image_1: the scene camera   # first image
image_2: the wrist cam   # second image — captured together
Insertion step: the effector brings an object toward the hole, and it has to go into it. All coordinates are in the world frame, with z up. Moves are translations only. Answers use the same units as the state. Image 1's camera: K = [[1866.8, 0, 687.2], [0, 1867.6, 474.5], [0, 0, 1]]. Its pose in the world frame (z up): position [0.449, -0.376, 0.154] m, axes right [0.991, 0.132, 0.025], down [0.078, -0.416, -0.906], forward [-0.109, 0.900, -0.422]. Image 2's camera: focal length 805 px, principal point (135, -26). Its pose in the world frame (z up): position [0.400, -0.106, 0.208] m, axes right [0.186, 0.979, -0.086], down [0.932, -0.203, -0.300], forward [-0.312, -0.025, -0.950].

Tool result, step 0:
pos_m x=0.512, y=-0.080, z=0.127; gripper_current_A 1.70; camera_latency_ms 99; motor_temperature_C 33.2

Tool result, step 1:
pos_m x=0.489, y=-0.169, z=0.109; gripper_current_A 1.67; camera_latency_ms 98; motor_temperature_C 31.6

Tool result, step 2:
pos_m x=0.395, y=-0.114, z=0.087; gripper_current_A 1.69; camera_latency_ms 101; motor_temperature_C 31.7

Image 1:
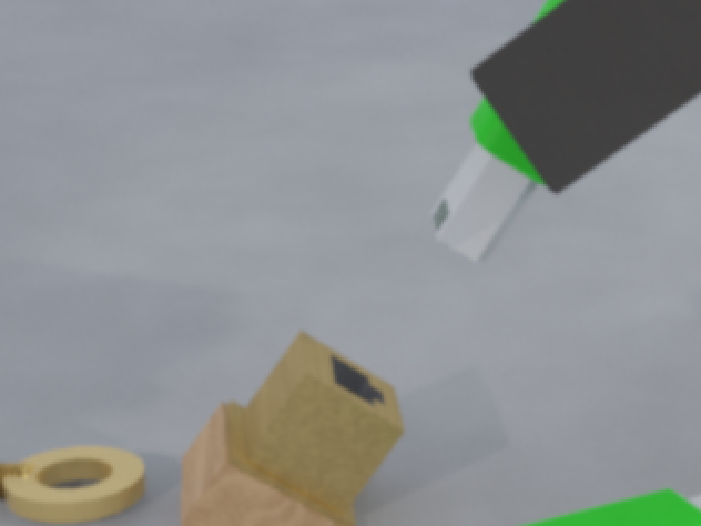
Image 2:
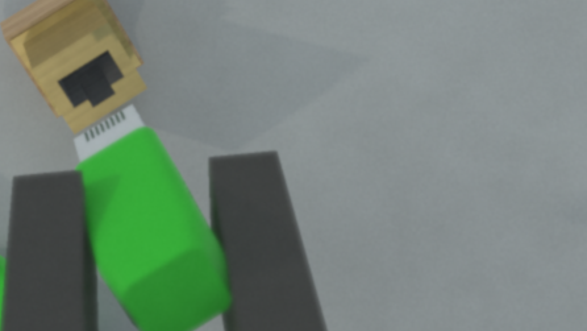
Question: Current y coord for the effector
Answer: -0.114 m

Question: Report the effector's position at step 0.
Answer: x=0.512, y=-0.080, z=0.127
